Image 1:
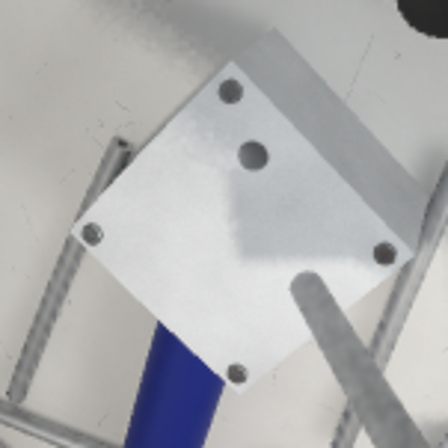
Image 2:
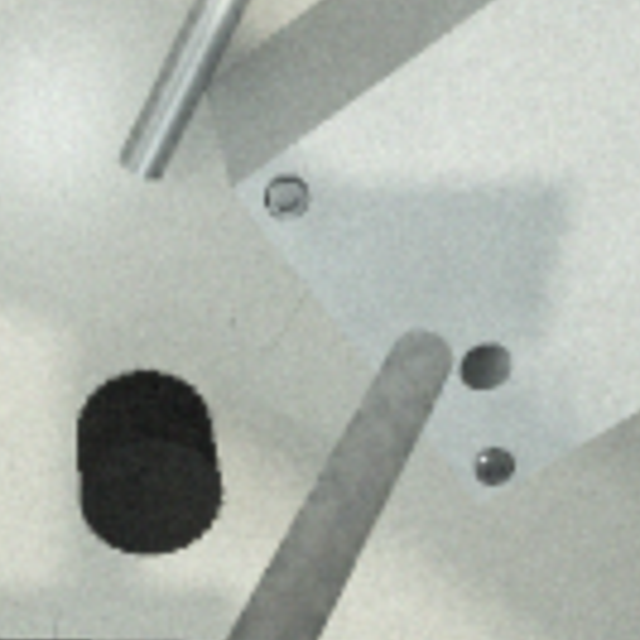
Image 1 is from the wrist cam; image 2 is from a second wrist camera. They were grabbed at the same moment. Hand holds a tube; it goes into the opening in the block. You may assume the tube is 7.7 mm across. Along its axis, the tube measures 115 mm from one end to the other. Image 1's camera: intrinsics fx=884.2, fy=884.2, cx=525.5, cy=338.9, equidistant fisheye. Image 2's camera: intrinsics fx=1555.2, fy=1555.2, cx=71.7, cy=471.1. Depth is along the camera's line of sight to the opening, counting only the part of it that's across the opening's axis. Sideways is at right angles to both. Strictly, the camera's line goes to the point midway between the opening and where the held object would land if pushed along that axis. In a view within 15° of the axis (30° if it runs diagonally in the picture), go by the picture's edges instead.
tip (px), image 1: (306, 286)
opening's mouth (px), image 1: (253, 156)
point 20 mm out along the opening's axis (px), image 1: (230, 184)
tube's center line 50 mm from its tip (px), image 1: (373, 399)
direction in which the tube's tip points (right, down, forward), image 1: [-0.44, -0.44, 0.78]
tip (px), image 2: (422, 357)
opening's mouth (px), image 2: (486, 366)
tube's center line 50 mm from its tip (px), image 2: (301, 586)
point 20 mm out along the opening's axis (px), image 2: (520, 437)
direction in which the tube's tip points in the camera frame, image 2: [0.41, -0.51, 0.76]
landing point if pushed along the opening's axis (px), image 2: (374, 244)
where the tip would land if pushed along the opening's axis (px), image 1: (332, 227)

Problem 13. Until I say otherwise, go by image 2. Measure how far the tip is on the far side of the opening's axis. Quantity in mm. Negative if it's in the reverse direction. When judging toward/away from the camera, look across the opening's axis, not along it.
-27

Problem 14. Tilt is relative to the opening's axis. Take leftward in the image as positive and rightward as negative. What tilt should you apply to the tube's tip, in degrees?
22°

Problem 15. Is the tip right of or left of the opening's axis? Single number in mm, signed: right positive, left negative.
-7

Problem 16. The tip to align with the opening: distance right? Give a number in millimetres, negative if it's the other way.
7
